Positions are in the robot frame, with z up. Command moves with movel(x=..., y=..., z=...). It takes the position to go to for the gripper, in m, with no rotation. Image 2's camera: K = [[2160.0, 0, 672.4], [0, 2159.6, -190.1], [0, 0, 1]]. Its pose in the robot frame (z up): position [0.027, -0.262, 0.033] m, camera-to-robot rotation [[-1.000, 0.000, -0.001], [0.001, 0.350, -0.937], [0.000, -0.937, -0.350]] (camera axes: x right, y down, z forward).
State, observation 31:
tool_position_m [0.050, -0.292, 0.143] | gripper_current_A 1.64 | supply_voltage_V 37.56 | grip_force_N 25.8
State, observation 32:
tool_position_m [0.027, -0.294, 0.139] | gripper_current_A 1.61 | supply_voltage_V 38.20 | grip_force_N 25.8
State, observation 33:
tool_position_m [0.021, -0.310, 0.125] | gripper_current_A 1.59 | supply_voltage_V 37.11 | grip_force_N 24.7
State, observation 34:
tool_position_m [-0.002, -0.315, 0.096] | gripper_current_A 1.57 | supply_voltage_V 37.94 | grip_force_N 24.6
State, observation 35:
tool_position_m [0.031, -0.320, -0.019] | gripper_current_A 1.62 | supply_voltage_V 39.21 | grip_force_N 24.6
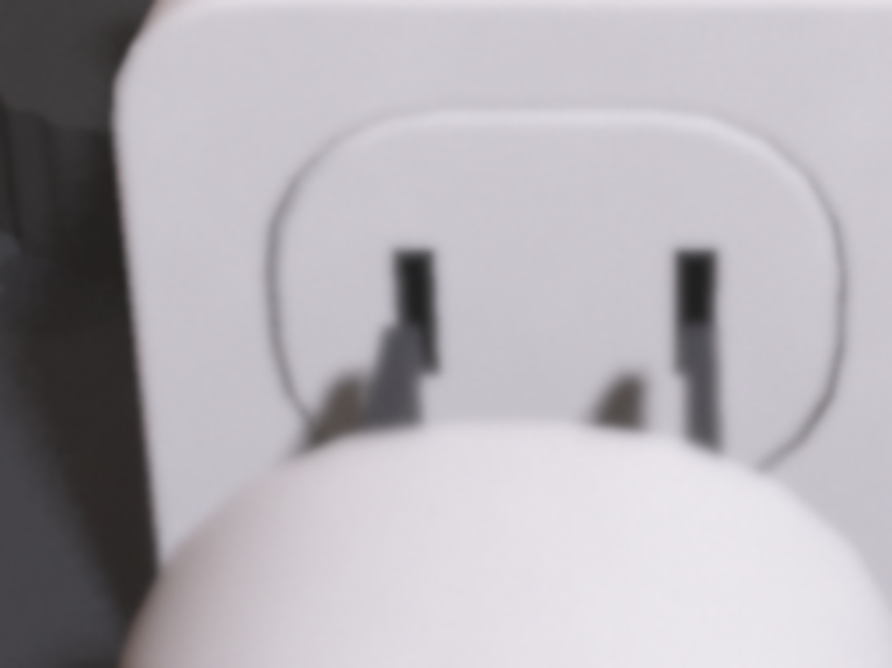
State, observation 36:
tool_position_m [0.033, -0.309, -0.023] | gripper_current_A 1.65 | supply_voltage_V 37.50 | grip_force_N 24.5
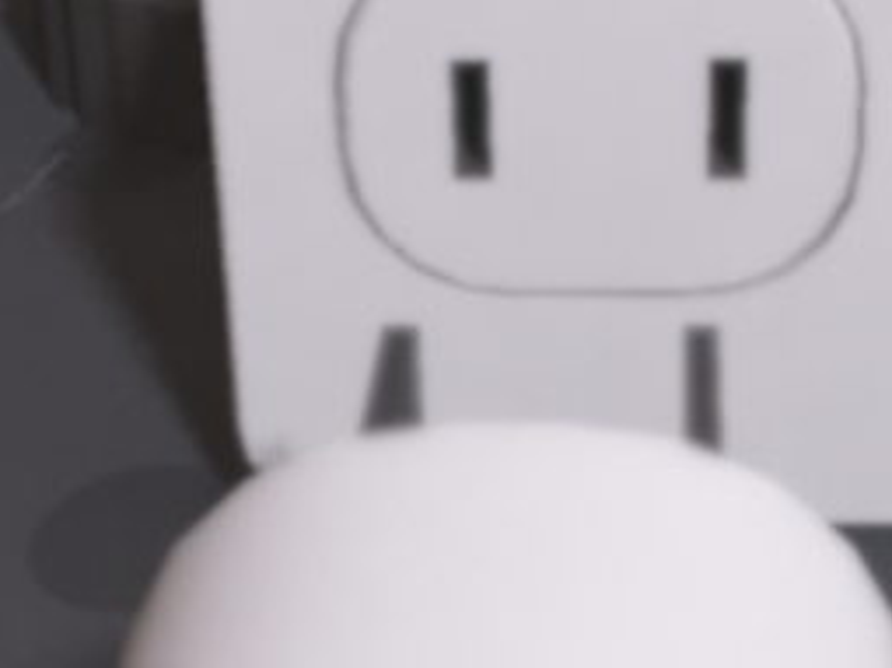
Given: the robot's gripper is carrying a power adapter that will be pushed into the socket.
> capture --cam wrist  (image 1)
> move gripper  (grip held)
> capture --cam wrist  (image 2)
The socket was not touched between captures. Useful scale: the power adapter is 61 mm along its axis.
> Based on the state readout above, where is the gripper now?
[0.033, -0.309, -0.023]

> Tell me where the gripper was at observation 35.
[0.031, -0.320, -0.019]
